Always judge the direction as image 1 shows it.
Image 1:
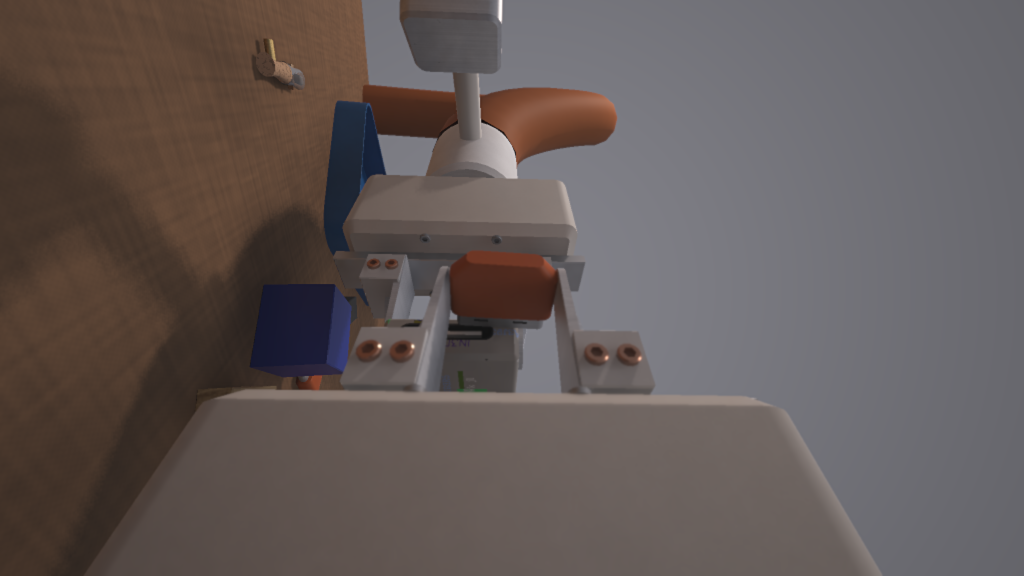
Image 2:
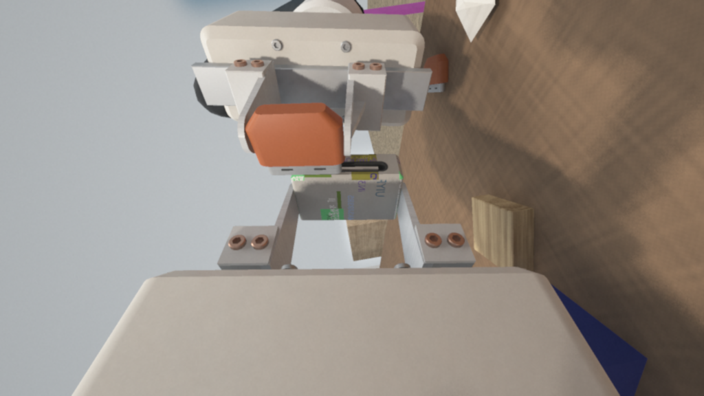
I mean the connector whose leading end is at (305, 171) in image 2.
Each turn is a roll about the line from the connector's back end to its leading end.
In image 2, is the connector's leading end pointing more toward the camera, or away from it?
away
